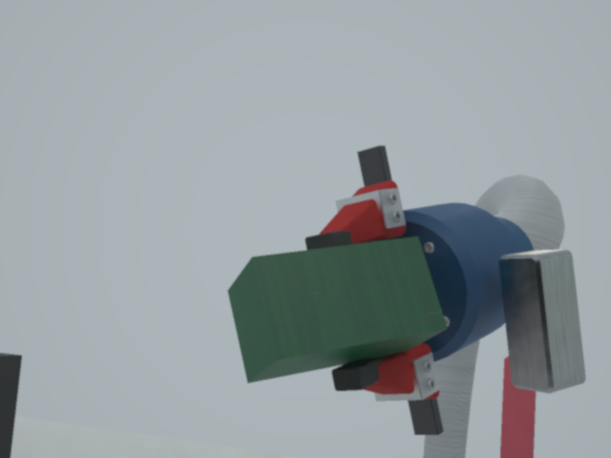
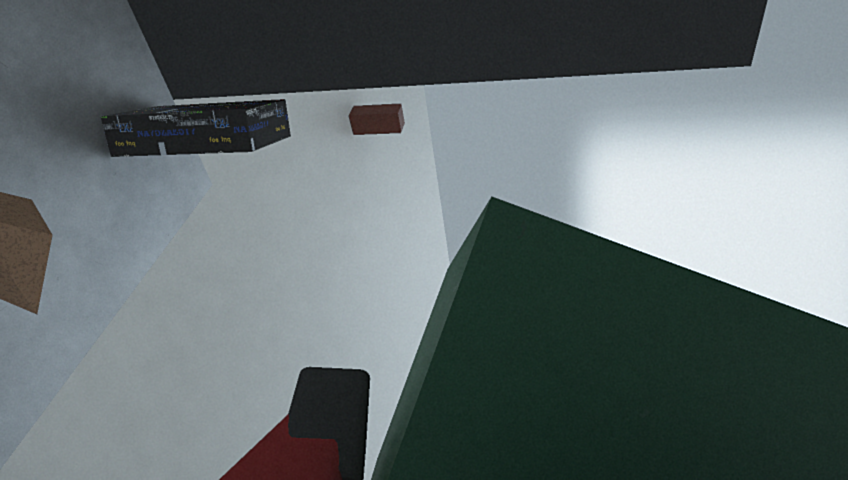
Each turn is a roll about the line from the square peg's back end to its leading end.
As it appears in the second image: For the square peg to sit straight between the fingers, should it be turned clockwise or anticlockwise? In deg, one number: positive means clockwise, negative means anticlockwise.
-17
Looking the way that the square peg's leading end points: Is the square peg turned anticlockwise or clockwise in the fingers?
clockwise
